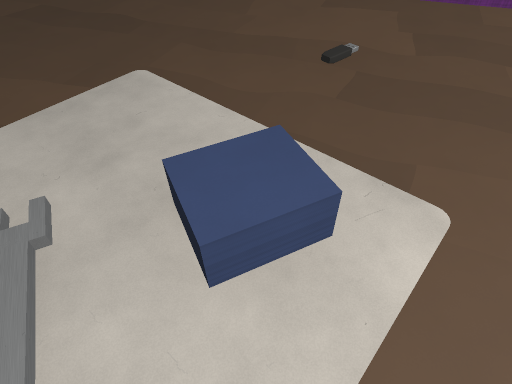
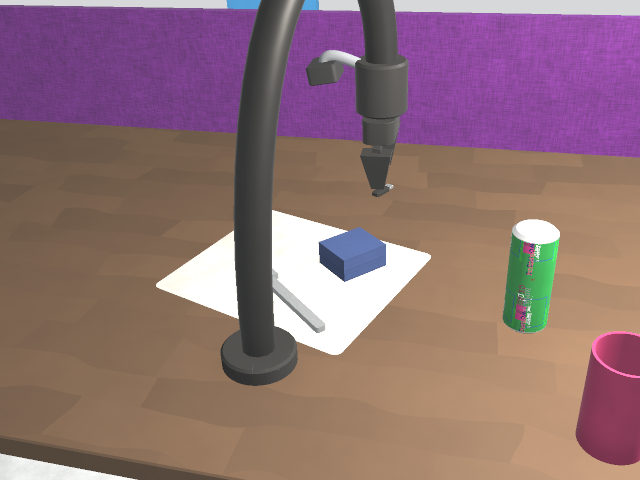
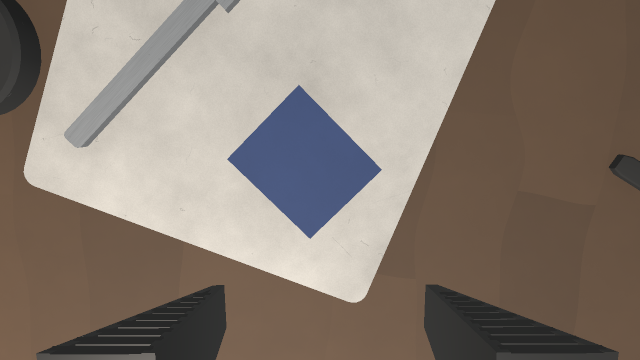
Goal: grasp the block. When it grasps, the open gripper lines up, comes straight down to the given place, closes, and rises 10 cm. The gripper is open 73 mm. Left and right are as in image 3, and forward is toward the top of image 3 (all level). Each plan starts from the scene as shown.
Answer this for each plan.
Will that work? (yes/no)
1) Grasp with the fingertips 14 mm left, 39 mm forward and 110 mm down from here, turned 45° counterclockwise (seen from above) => yes
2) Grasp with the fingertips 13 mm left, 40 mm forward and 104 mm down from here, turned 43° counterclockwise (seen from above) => yes
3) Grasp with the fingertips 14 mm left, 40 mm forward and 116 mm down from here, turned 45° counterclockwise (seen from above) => yes
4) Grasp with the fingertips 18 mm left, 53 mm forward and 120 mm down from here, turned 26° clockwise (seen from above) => no
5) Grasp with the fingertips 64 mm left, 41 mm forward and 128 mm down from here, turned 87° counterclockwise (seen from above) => no
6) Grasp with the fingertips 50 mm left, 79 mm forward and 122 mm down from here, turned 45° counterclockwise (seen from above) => no
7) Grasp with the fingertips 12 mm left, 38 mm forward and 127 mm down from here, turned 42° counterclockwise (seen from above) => yes
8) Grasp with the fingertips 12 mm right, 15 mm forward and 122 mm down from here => no
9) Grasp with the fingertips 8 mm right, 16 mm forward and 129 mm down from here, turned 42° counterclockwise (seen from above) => yes
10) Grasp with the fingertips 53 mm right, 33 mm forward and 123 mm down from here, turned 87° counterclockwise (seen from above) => no
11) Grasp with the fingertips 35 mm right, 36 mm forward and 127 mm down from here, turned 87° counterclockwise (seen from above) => no
